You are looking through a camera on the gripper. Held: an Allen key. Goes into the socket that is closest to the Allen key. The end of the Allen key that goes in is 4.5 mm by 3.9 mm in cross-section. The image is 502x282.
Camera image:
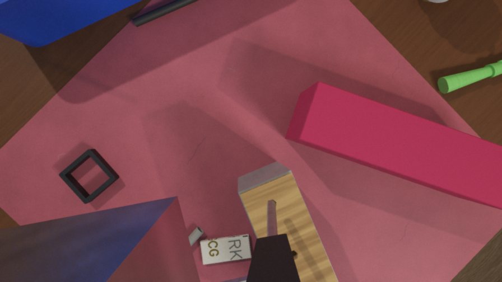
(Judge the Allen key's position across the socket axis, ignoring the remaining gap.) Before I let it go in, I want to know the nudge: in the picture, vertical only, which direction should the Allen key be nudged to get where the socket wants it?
Down
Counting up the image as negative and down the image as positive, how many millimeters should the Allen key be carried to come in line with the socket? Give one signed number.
+2.5 mm
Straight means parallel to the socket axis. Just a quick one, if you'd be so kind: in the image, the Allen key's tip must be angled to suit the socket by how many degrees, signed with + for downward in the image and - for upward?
+15°
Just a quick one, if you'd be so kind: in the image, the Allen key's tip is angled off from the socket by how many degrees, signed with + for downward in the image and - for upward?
-15°
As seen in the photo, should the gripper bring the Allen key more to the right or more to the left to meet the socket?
It should bring it more to the right.
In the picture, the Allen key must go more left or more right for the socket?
More right
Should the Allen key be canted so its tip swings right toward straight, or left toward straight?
Left
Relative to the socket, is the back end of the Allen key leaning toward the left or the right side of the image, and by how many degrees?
Toward the left side, 3 degrees
